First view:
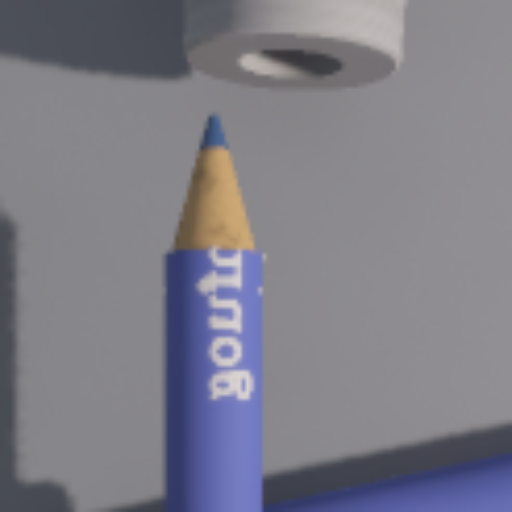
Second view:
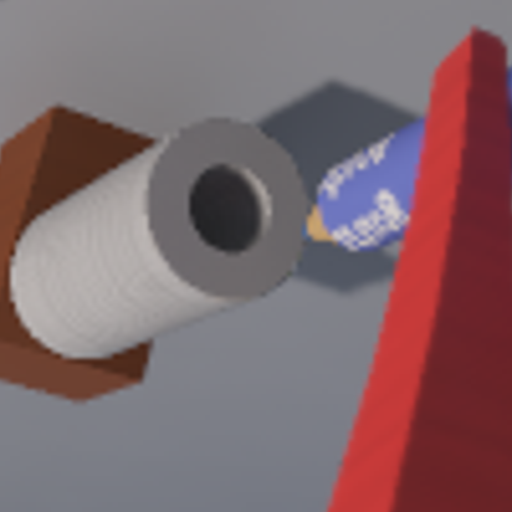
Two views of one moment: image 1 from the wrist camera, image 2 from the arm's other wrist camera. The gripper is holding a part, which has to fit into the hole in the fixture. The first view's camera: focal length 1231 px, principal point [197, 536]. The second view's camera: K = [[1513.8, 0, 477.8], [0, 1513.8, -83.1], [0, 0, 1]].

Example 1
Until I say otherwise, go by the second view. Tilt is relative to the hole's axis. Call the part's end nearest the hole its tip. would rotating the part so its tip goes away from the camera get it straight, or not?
no

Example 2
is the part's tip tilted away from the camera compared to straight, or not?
yes

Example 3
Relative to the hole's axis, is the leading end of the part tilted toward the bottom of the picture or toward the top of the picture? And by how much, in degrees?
down, 2°

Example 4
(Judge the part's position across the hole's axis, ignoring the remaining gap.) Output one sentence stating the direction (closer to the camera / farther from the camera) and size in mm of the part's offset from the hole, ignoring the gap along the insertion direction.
The part is 4 mm farther from the camera.

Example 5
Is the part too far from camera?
Yes

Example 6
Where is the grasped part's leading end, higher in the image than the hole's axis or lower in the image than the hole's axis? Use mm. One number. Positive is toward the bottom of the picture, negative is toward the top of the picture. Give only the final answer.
+6

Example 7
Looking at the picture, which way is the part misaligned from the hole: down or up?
Down
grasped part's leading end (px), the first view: [213, 116]
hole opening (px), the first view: [291, 64]
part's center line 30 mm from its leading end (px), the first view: [213, 420]
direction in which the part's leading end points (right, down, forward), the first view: [0.00, -0.99, -0.11]
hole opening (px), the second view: [230, 207]
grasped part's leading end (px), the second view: [305, 233]
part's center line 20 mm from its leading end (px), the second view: [389, 190]
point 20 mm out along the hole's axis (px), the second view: [315, 165]
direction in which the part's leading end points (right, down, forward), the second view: [-0.52, 0.38, 0.76]
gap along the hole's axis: 6 mm
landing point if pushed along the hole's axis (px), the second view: [281, 243]
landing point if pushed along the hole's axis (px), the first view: [217, 55]
